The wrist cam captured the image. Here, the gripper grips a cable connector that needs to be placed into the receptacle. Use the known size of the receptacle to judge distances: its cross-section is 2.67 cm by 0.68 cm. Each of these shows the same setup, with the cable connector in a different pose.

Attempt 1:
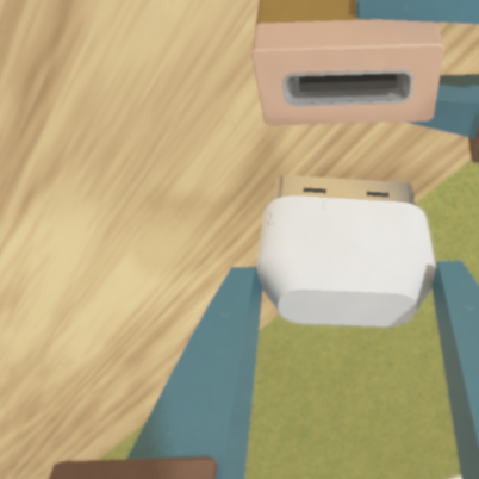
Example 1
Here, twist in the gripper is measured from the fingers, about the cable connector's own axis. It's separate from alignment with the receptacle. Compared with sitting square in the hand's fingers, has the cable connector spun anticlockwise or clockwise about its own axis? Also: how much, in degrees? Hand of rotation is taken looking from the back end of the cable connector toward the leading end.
6.6° clockwise

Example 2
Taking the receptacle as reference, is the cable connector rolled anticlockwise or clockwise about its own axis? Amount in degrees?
6.6° clockwise
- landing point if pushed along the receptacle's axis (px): [341, 105]

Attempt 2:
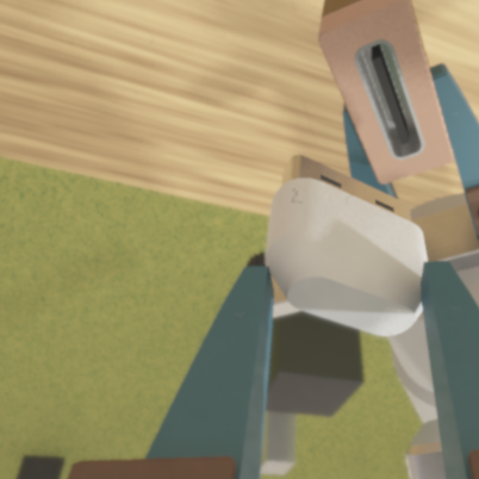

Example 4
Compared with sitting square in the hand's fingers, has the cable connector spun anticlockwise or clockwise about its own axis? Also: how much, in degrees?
31.9° clockwise

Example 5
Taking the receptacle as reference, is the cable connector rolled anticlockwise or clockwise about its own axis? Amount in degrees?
37.2° anticlockwise
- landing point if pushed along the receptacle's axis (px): [350, 127]

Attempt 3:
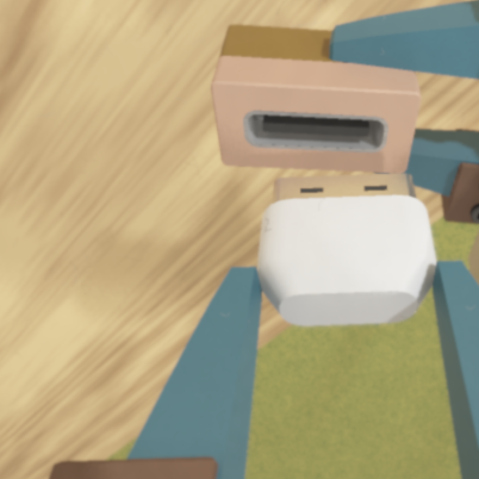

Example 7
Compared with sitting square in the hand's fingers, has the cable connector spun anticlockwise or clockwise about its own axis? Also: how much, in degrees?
0.0°

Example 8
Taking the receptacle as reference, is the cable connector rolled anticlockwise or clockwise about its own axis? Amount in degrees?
5.4° anticlockwise
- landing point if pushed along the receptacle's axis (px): [342, 153]

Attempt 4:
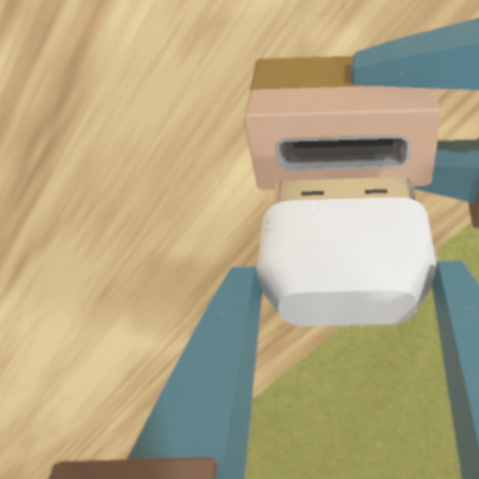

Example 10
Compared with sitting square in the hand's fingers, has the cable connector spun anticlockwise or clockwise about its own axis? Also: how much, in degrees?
0.0°

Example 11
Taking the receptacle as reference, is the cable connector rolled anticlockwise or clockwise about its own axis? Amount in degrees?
0.0°
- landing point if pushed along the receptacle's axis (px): [343, 153]

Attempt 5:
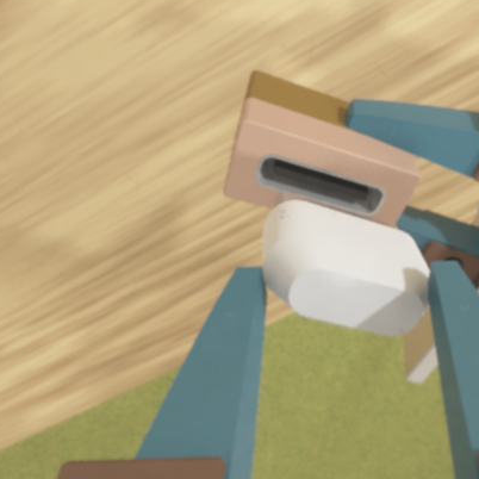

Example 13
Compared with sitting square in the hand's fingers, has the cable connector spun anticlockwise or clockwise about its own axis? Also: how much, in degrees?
23.2° clockwise

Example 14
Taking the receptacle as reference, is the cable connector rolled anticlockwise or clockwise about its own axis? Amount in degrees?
1.6° clockwise
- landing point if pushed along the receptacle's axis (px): [334, 192]

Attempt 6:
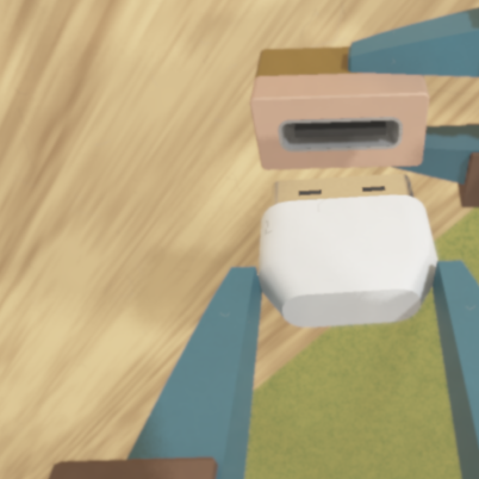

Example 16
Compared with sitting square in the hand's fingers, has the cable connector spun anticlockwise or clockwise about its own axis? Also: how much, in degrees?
0.0°

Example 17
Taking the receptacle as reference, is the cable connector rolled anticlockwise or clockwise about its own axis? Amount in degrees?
0.0°
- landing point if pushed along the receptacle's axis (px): [339, 122]

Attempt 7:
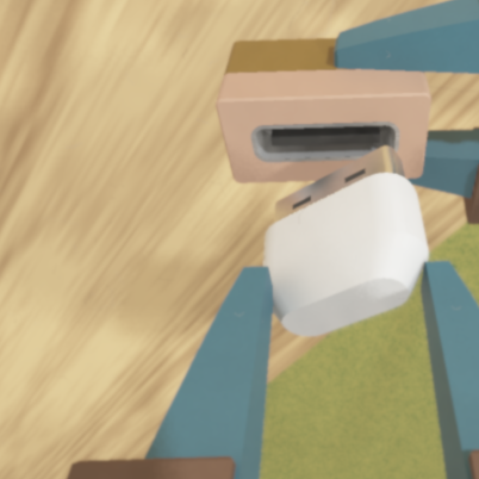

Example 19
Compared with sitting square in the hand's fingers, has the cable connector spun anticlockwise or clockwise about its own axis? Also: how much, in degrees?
30.8° anticlockwise

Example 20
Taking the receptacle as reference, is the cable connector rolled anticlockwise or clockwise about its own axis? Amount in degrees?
30.8° anticlockwise
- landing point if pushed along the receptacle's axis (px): [335, 162]

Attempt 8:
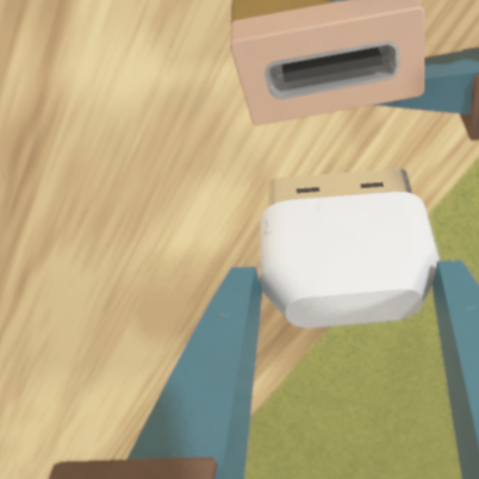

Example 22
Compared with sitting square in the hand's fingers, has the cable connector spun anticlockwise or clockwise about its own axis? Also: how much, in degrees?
0.4° clockwise

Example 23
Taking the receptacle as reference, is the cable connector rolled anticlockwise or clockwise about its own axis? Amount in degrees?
5.4° clockwise
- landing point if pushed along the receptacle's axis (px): [323, 116]
